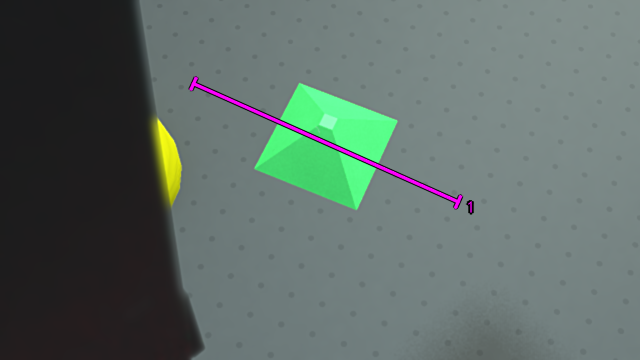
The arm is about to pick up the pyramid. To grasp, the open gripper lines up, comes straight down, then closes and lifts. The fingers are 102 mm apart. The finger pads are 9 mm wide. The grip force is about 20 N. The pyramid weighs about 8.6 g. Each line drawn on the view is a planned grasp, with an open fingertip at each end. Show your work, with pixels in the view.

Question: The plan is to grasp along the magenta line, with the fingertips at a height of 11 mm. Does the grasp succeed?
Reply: Open fingertips: [193, 83] and [458, 201]
Way in: clear.
The fingers overlap it by 5 mm from their tips.
They meet a corner or a slope.
That's too steep for friction to hold.
Answer: No
